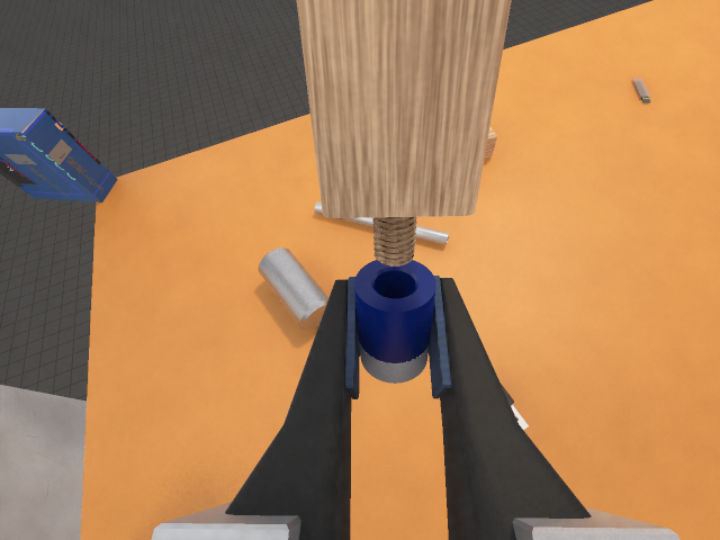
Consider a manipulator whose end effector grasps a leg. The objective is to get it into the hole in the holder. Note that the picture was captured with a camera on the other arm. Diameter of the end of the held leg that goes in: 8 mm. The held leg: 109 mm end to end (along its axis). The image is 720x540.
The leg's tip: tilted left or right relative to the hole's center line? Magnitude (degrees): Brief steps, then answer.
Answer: Tip at [394, 254]
30 mm back along its center line: [397, 84]
If it were straight, that would be at [396, 84]
The difference has a component of 0.5 px right
At about 7.17 px/mm, that's 0.5 / 7.17 = 0.1 mm
Its back end leans asin(0.1 / 30) = 0° that way
Answer: 0°
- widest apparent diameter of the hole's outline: 42 px
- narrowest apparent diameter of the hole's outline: 28 px
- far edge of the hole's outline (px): [395, 268]
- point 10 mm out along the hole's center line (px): [395, 242]
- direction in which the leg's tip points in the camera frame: [0.03, 0.78, 0.62]
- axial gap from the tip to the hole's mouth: 7.2 mm
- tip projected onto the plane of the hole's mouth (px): [393, 282]
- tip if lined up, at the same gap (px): [395, 254]
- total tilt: 0°
